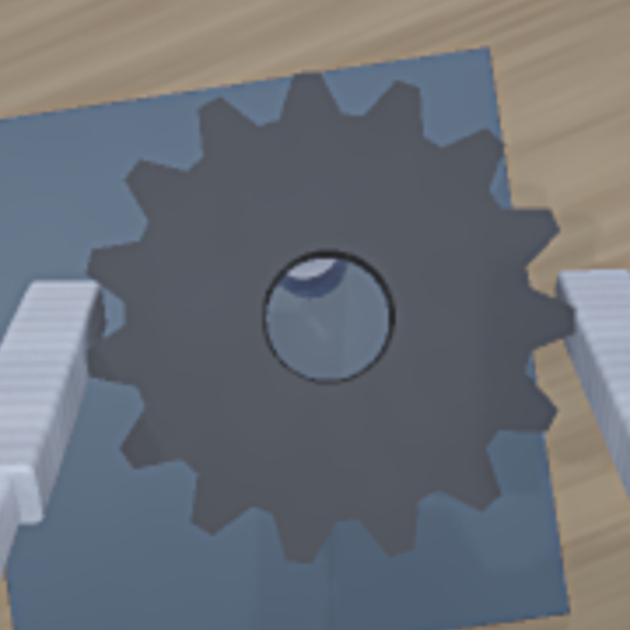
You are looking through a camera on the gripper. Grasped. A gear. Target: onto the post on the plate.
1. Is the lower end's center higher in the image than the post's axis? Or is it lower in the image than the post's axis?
lower
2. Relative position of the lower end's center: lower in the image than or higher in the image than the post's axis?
lower
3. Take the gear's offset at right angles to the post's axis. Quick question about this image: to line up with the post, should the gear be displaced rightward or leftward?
It should be displaced leftward.
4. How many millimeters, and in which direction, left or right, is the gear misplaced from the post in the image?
3 mm, right
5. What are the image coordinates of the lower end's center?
(327, 319)
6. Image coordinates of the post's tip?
(303, 240)
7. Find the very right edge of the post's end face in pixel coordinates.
(341, 240)
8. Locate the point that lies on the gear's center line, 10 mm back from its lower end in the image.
(328, 317)
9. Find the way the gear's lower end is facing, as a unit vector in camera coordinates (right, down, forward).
[0.01, 0.02, 1.00]
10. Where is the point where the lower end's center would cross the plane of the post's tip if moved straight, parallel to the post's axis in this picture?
(327, 319)
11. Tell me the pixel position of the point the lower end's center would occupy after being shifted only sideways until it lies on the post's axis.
(301, 233)
